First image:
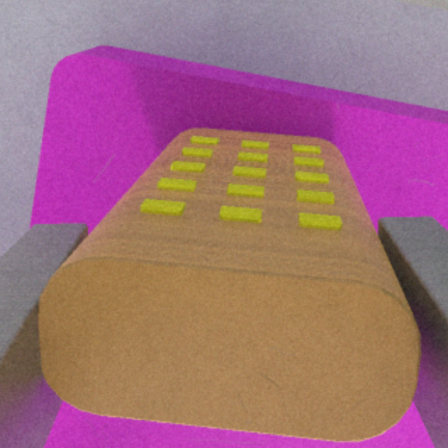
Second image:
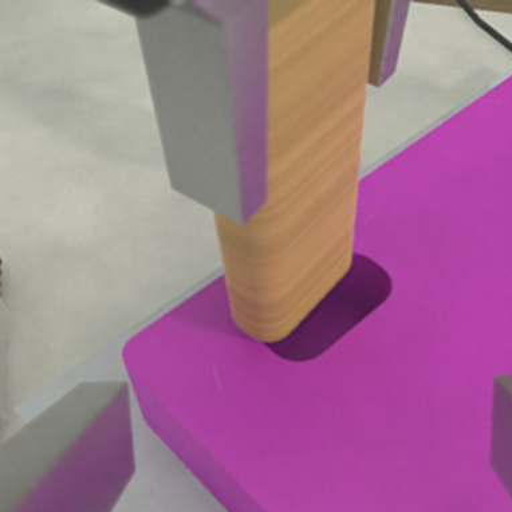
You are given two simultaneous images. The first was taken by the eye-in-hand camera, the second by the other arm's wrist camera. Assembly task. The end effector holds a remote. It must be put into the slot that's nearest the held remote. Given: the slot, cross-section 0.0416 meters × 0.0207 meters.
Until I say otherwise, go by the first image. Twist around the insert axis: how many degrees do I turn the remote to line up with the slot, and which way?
7°, clockwise

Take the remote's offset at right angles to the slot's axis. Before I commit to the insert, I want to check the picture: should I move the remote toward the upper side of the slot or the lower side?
Move it toward the lower side in the picture.

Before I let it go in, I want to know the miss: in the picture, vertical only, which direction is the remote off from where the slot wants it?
Up

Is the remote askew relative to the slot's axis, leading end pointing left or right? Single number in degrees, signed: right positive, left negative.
4

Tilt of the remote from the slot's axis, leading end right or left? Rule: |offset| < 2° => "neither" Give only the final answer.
right

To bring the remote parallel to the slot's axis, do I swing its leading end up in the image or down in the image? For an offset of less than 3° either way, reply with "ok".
ok

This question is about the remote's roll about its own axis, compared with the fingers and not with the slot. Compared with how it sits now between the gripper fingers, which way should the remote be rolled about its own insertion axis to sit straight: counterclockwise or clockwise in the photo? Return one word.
counterclockwise
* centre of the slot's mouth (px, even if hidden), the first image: (262, 210)
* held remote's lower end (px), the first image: (254, 171)
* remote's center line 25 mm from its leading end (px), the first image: (249, 201)
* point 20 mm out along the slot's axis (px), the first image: (268, 240)
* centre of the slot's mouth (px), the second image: (325, 303)
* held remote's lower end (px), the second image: (293, 285)
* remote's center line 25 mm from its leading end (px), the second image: (290, 223)
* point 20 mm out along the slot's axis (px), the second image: (332, 253)
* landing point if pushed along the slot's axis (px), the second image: (292, 291)
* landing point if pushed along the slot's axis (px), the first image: (254, 169)

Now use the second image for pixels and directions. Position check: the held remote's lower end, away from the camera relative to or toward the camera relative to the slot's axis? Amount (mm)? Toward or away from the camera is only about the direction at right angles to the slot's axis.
3.0 mm away

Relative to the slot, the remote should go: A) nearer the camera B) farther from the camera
A
